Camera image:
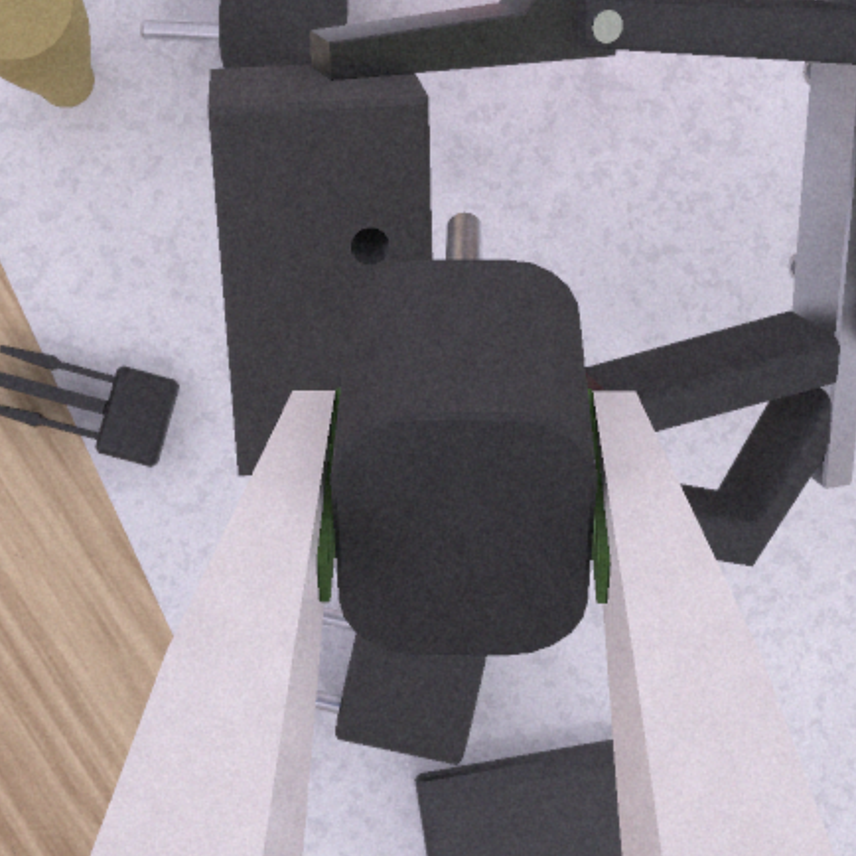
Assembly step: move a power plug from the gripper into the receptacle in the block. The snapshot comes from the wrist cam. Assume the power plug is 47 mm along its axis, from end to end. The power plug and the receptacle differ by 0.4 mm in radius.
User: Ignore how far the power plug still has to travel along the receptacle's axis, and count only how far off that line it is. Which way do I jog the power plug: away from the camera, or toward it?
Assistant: away

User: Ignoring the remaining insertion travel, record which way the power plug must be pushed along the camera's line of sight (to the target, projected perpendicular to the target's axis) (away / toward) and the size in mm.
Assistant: Away, 4.2 mm

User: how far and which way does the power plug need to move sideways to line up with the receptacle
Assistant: 12.1 mm left

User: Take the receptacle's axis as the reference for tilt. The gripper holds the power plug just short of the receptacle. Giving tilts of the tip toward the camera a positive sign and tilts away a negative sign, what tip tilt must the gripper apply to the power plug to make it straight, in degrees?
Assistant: -11°

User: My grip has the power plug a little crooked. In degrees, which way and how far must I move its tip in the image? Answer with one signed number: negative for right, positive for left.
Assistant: 12°

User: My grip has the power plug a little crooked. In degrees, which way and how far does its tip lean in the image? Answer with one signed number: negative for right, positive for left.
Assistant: -12°

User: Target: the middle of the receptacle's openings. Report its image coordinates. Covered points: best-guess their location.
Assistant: [373, 314]

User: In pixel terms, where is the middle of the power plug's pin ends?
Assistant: [464, 292]

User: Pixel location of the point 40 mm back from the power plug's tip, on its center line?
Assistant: [463, 501]

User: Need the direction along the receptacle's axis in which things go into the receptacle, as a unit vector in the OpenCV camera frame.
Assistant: [-0.13, -0.40, 0.91]

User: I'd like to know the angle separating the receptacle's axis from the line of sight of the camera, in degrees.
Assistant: 20 degrees

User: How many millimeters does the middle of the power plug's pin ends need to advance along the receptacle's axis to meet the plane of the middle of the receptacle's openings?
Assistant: 14.4 mm

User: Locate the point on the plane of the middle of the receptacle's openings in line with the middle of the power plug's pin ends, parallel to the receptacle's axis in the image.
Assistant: [449, 257]
